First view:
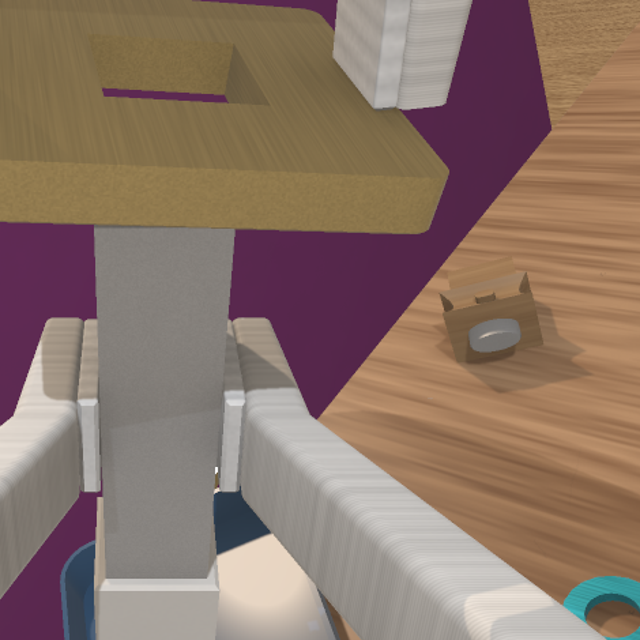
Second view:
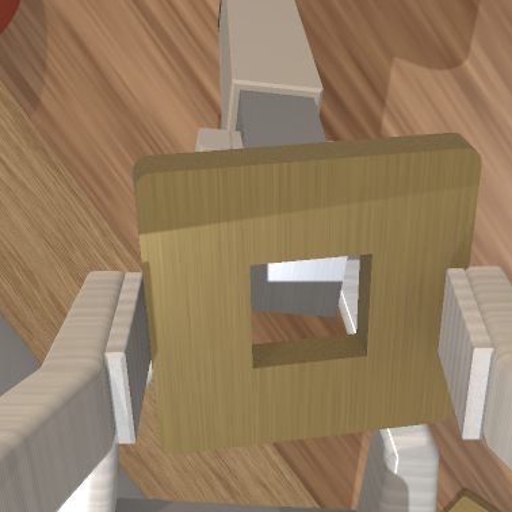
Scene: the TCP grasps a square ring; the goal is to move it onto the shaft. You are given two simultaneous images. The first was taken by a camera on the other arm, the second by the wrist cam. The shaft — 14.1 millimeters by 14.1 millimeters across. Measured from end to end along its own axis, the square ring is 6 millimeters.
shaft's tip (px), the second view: (295, 271)
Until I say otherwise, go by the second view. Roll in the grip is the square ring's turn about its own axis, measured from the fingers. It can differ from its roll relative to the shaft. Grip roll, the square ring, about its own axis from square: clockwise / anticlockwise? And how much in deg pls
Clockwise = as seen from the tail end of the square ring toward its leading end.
0°
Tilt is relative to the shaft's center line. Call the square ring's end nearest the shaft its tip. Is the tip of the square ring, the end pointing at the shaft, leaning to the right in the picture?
No
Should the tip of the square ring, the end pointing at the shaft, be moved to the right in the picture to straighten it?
Yes
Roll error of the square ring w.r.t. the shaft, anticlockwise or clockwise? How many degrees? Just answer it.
8° anticlockwise
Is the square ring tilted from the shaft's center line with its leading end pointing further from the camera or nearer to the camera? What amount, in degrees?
1° nearer
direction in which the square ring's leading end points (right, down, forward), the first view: [-0.12, 0.77, 0.63]
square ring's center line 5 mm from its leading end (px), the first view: (173, 74)
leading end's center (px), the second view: (302, 290)
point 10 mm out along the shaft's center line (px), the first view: (164, 103)
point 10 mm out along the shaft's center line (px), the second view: (300, 307)
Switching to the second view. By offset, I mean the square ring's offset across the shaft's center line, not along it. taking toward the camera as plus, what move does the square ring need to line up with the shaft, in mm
-1.1 mm
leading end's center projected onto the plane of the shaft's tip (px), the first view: (164, 187)
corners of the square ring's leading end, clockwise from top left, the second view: (130, 155), (467, 130), (438, 397), (158, 430)
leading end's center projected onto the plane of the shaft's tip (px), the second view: (297, 264)
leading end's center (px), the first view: (166, 122)
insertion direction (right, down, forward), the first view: [0.00, 0.77, 0.64]
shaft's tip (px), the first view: (163, 193)
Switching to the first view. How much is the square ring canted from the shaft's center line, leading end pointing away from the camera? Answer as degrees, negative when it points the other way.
-1
